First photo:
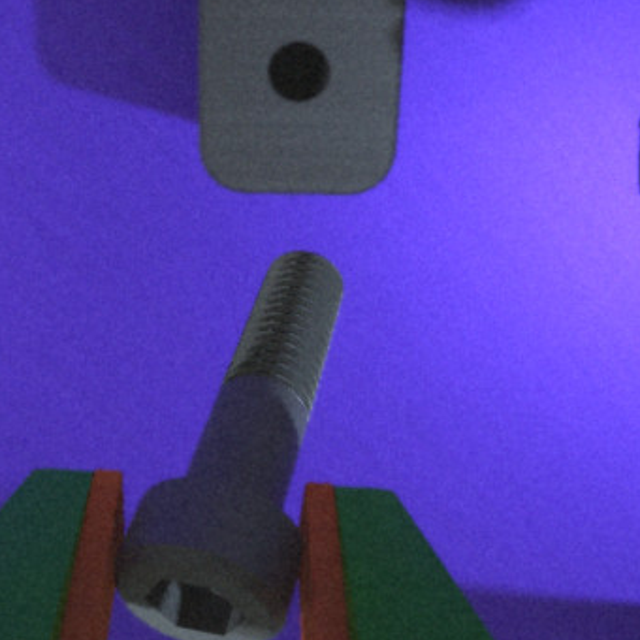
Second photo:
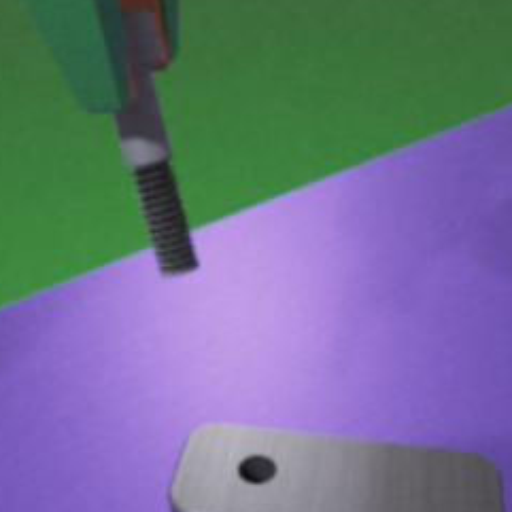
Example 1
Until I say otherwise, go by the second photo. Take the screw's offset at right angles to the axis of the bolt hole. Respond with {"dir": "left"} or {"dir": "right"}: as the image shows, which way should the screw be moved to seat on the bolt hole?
{"dir": "right"}
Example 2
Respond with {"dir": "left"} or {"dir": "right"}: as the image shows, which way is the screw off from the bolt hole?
{"dir": "left"}
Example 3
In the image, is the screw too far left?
Yes
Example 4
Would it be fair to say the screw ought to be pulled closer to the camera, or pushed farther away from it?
pulled
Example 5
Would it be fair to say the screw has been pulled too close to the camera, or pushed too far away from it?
pushed
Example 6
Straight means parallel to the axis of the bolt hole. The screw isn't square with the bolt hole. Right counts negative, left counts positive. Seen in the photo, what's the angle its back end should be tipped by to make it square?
-9°
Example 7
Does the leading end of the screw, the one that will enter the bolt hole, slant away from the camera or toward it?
toward
